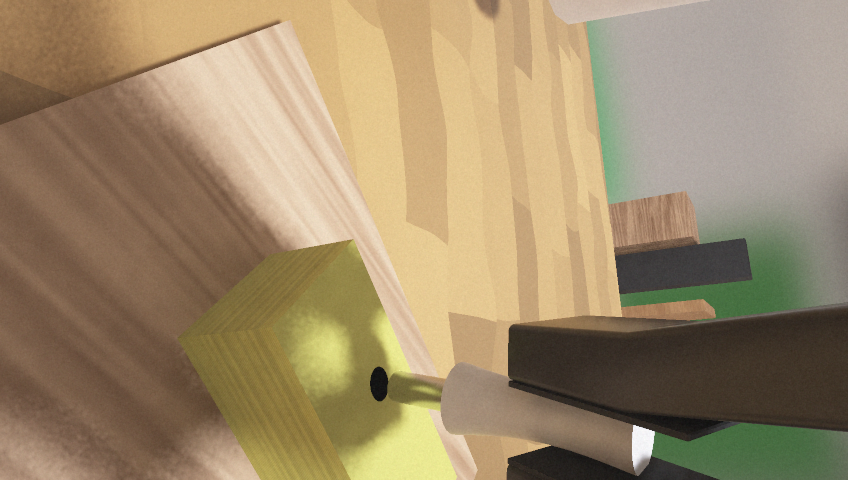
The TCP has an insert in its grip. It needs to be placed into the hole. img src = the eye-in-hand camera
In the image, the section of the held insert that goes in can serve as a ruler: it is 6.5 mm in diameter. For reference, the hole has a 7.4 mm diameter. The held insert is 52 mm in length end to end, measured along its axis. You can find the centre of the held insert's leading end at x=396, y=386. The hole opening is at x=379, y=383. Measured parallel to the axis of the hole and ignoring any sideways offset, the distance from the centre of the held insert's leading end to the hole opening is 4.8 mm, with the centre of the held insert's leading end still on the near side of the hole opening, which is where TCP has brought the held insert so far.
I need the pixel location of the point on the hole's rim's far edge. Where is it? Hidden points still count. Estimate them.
x=388, y=383
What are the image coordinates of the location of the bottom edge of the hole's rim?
x=380, y=401
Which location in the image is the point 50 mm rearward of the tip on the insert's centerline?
x=634, y=430
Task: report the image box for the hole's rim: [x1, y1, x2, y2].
[370, 366, 388, 401]
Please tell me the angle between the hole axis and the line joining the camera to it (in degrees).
57 degrees
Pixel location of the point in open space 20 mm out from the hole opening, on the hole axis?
x=462, y=379
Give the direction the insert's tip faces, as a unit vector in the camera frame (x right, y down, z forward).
[-0.83, -0.02, 0.56]
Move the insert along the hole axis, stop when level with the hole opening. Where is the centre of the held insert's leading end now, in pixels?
x=376, y=387
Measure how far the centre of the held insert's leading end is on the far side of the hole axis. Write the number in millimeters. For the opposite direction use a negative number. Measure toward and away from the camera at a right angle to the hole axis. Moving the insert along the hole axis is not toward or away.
-1.1
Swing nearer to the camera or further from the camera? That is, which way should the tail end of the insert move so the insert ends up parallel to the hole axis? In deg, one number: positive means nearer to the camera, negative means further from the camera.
-5
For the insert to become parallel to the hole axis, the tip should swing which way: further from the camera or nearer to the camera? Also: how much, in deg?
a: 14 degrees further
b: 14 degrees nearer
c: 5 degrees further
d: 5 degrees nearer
d
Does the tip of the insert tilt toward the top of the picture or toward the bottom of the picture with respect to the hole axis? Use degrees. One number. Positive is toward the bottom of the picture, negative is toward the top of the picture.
-11
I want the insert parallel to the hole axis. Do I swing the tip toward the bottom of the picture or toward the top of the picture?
Down
